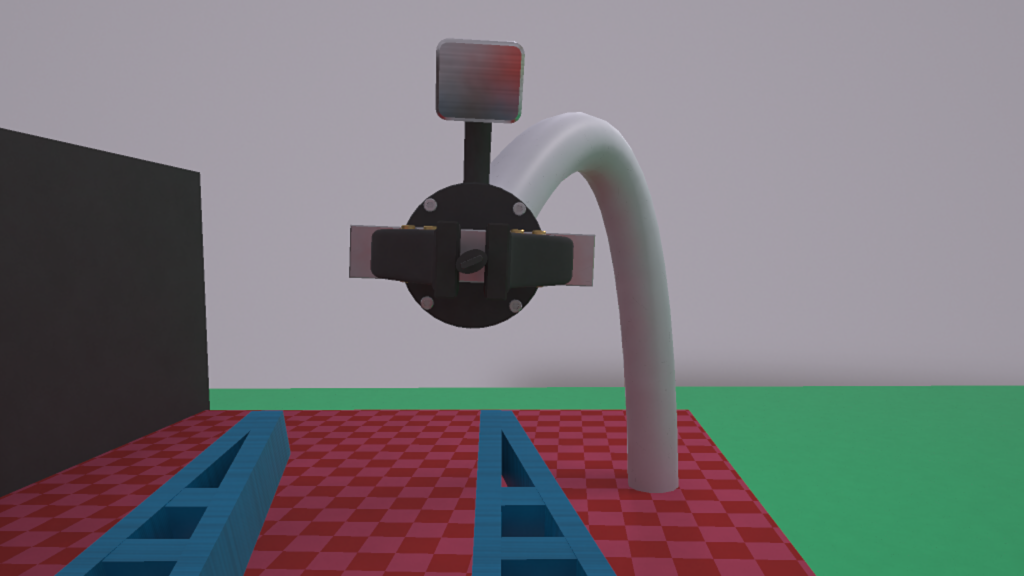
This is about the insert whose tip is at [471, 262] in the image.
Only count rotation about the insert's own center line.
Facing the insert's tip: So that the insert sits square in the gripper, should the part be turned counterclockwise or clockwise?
Clockwise
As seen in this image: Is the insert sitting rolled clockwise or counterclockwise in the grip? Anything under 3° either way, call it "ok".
Counterclockwise
